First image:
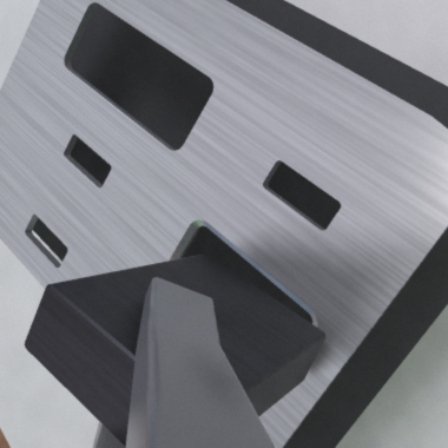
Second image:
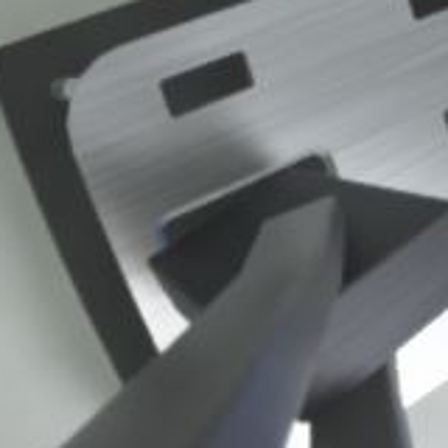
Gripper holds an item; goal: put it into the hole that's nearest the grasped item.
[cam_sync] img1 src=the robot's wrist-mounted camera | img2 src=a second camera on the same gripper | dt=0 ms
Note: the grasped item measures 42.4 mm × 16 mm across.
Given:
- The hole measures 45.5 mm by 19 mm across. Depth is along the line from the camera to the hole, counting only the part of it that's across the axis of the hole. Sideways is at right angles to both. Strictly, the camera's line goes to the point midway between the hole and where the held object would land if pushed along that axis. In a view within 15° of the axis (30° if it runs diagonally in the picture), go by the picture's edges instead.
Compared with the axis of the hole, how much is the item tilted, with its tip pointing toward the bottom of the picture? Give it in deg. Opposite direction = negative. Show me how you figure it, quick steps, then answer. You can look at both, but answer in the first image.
Tip at [251, 313]
50 mm back along its center line: [146, 359]
If it were straight, that would be at [146, 359]
The difference has a component of 0.0 px toward the top of the picture
At about 4.99 px/mm, that's 0.0 / 4.99 = 0.0 mm
Its tail end leans asin(0.0 / 50) = 0° that way
Answer: 0
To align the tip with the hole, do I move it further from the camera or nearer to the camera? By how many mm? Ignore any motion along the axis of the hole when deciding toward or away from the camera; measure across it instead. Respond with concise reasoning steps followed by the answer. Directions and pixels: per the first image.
The first image: tip at [251, 313], hole at [236, 293]
The second image: tip at [236, 239], hole at [258, 222]
Let g be the gap along the axis, d the offset away from the first image's camera, and s the offset downward in the first image
s ≈ 6.8 mm
In the first image it looks -2.1 mm out along the axis: 0.49 g + 0.87 d - 0.04 s = -2.1
In the second image it looks -3.3 mm out along the axis: 0.42 g - 0.23 d - 0.88 s = -3.3
Solving: g = 4.0 mm, d = -4.4 mm
Answer: 4.4 mm further
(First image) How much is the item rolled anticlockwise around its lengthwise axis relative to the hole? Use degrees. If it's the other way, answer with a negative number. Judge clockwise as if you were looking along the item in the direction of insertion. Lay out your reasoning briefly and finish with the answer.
Across its tip, its midline runs from [196, 275] to [313, 357]
Matched to the hole, that would run from [200, 268] to [308, 365]
So it's rolled about 8° anticlockwise
Answer: 8
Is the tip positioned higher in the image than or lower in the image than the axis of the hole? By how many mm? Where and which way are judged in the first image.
6.8 mm lower
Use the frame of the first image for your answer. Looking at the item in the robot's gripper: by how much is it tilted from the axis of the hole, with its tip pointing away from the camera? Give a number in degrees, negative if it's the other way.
0
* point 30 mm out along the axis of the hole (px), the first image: [181, 312]
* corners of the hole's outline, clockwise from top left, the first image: [198, 222], [314, 321], [278, 372], [169, 270]
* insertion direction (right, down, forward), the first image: [0.54, 0.04, 0.84]
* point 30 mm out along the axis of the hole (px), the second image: [316, 245]
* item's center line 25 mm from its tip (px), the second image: [280, 262]
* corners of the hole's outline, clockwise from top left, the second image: [161, 225], [323, 150], [346, 217], [191, 296]
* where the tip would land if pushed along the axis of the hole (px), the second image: [230, 236]
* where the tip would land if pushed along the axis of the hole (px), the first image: [256, 311]
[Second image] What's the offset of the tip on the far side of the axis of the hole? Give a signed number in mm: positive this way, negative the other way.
-5.2
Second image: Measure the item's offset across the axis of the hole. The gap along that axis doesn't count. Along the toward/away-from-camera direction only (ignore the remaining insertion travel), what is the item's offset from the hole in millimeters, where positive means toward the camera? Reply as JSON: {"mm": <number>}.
{"mm": 5.2}
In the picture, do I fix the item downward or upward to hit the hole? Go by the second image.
Fix it upward in the picture.
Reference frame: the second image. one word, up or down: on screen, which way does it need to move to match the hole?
up
